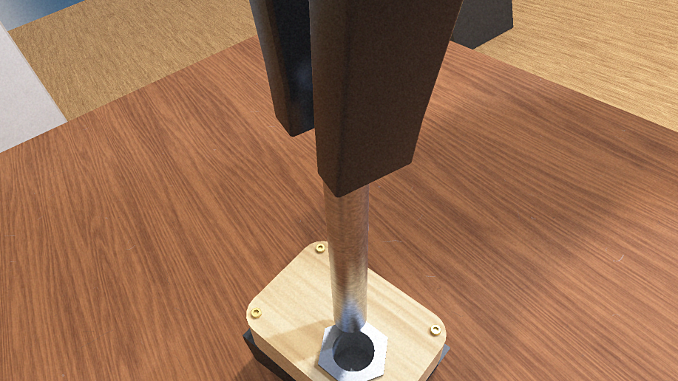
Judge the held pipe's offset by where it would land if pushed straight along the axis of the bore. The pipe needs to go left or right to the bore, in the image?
Right
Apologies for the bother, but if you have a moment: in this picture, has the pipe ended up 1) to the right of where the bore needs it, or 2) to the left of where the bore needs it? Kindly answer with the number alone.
2
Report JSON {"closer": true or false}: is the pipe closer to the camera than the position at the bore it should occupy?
{"closer": false}
